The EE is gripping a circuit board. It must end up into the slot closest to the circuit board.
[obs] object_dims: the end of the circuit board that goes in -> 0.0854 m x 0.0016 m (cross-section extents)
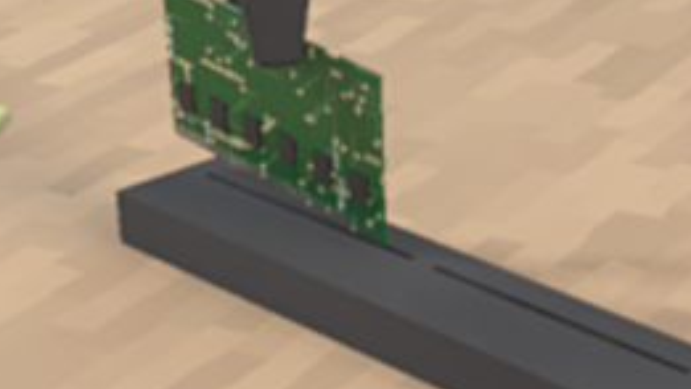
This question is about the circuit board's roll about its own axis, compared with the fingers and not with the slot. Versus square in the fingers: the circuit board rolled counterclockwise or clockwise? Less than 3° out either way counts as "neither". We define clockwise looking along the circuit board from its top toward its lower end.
counterclockwise
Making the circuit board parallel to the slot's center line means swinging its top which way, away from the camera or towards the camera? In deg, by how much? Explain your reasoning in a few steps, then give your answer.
If it were straight, the circuit board would be seen about 68° from end-on
It's seen about 60° from end-on
Its top leans 68 - 60 = 8° towards the camera, so its lower end points away from the camera
So: 8° away
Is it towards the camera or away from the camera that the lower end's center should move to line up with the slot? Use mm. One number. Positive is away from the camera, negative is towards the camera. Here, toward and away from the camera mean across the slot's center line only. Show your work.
Lower end at (276, 186), slot at (304, 213)
Gap along the axis ≈ 6.0 mm
Pushed straight in, it lands at (278, 207)
Its miss has a component of 8.3 px away from the camera
Scale that way ≈ 1.43 px/mm
Offset = 8.3 / 1.43 = 5.8 mm
So: -5.8
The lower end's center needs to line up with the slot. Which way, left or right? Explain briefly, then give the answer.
Lower end at (276, 186), slot at (304, 213)
Gap along the axis ≈ 6.0 mm
Pushed straight in, it lands at (278, 207)
Its miss has a component of 25.8 px left
Scale that way ≈ 3.73 px/mm
Offset = 25.8 / 3.73 = 6.9 mm
So: right
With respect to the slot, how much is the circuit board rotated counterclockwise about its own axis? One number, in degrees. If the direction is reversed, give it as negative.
1
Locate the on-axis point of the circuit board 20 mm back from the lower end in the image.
(272, 121)
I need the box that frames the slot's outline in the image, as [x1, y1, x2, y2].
[204, 172, 413, 258]
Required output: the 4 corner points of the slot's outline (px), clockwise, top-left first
(204, 175), (211, 172), (413, 255), (406, 258)
